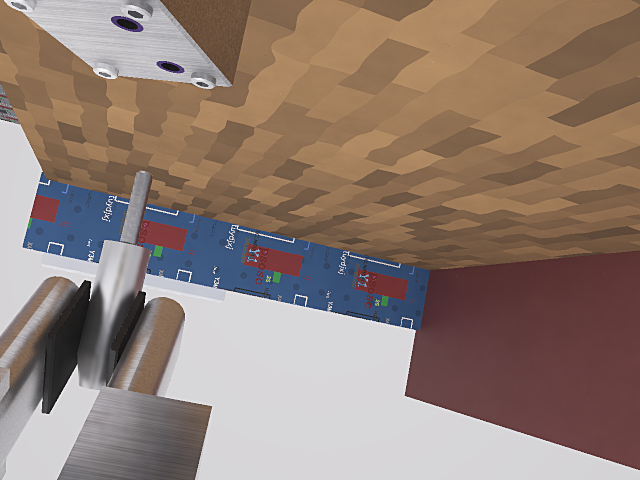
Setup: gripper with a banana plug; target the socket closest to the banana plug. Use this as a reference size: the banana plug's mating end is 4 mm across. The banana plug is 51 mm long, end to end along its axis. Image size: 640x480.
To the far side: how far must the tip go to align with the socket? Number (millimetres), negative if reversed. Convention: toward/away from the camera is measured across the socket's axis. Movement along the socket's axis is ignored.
0.3
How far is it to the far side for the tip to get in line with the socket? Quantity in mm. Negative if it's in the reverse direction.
0.3
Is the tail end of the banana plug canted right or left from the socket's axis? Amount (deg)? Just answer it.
0°
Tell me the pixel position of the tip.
[145, 172]
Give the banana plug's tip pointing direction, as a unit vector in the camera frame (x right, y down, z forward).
[0.19, -0.97, 0.14]
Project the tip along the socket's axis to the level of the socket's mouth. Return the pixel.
[170, 66]
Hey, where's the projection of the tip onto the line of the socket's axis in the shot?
[145, 172]
